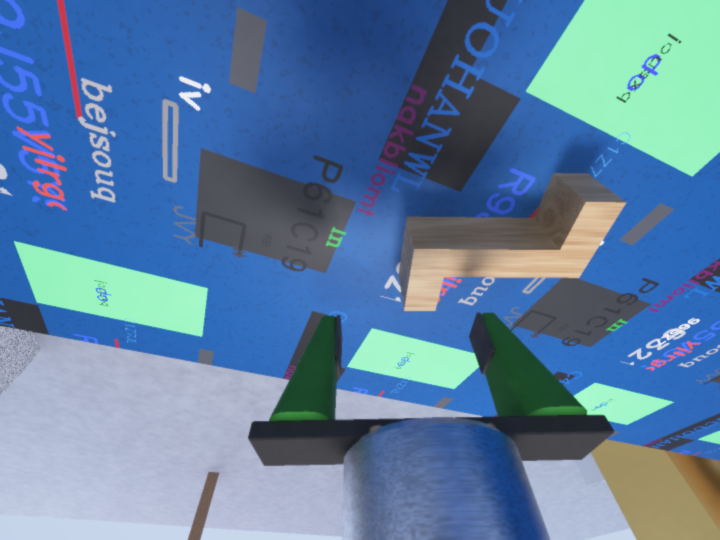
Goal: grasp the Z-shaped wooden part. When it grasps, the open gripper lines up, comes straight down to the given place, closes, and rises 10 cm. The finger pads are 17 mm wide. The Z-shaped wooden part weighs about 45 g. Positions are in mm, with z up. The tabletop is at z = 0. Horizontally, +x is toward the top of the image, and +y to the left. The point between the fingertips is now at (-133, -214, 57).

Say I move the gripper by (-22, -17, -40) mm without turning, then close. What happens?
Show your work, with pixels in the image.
Open fingertips: (372, 298) and (472, 296)
Their height above the table: 17 mm
Way in: clear.
The fingers overlap it by 13 mm from their tips.
Width at the pads: 17 mm
Once gripped, the pads press on it head-on.
Weight: about 45 g
Center of mass: (490, 246), 49 mm horizontally from the middle of where it's gripped
The pads can hold that.
Answer: It's held firmly, and lifts cleanly.

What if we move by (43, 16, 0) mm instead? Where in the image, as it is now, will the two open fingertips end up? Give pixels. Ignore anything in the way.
(293, 254) and (454, 251)

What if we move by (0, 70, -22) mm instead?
(207, 295) and (325, 293)
